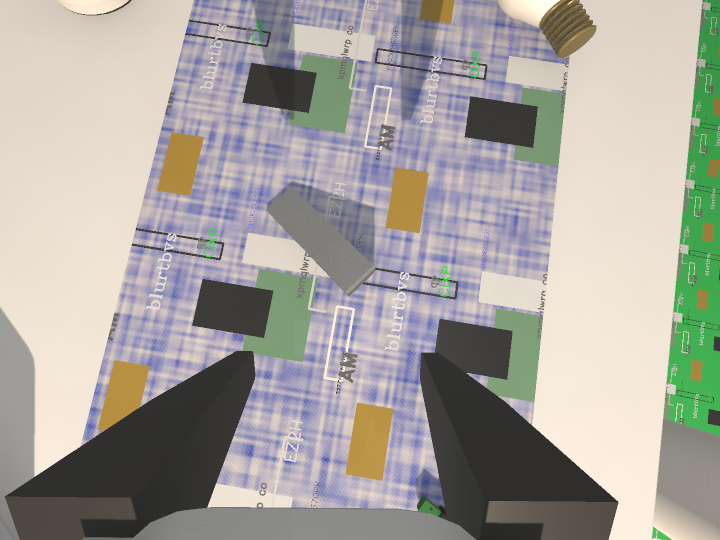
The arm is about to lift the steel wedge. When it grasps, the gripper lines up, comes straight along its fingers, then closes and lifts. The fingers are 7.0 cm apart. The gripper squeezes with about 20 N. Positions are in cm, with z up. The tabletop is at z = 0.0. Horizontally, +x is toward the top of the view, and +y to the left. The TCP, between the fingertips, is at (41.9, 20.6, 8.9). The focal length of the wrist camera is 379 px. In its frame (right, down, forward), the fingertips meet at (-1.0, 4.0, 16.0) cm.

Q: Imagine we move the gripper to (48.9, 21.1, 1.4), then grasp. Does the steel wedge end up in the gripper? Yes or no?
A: No
